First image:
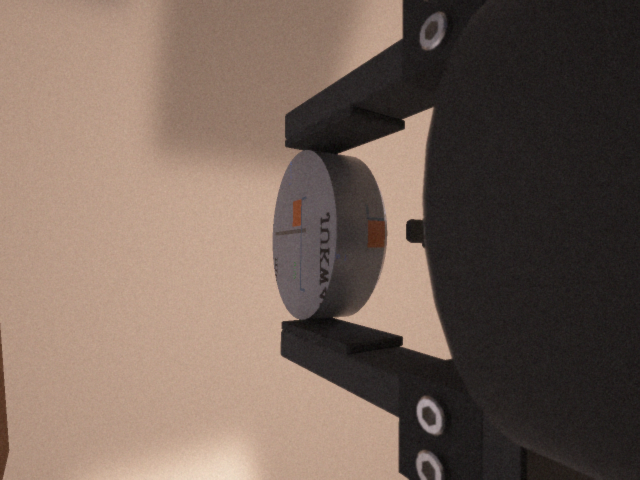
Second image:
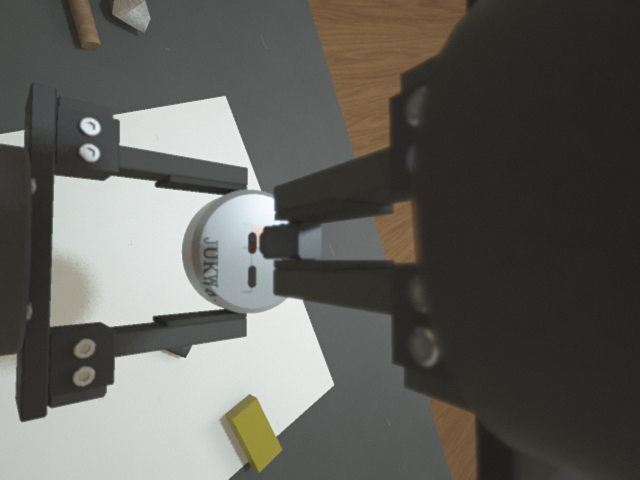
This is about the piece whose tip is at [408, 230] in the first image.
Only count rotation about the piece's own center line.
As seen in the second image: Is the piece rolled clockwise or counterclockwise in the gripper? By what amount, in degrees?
0°

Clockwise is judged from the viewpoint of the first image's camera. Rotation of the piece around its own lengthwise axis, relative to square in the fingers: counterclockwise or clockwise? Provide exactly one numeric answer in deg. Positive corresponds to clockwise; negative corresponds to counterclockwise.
0
